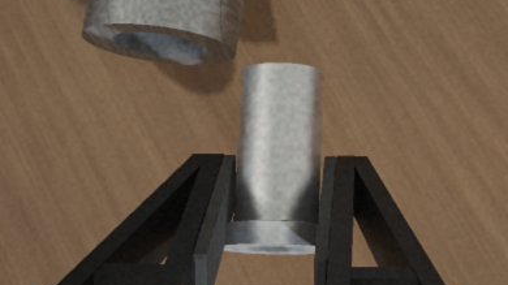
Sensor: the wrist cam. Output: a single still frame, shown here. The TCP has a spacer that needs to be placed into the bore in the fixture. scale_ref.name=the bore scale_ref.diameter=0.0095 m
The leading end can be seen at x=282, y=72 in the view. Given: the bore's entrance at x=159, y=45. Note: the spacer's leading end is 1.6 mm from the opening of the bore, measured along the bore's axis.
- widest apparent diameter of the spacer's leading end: 82 px
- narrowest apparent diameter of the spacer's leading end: 19 px
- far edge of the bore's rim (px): x=160, y=56
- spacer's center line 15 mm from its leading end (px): x=275, y=229
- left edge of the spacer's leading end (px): x=242, y=70
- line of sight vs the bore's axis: 77°
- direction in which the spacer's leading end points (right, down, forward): [0.01, -0.93, 0.36]
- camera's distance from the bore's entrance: 11.5 cm
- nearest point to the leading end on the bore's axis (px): x=156, y=61
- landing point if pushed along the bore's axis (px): x=284, y=56

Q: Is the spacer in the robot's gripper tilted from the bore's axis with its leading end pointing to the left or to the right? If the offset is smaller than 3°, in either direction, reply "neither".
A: left
